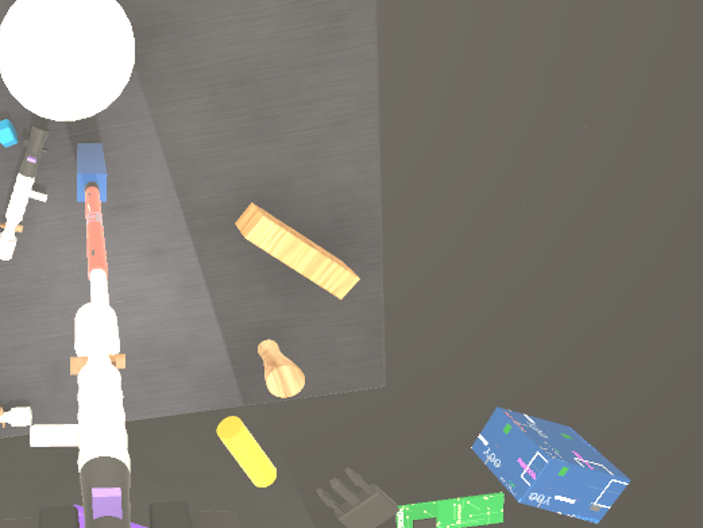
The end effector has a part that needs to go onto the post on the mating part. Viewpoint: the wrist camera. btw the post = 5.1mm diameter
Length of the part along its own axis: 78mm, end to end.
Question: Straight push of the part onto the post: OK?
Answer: Not yet. Tilt the part's back end 3 deg nearer to the camera, pivoting on its leading end. Move the part 0.0014 m to the right and 0.0009 m further from the camera. Then slide it straight on.
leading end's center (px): [95, 319]
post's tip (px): [100, 308]
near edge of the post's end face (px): [99, 300]
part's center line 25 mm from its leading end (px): [99, 381]
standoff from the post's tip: 0.0071 m
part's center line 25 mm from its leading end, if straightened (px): [99, 377]
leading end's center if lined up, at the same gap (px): [101, 321]
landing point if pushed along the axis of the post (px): [95, 306]
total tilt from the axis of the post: 3 deg
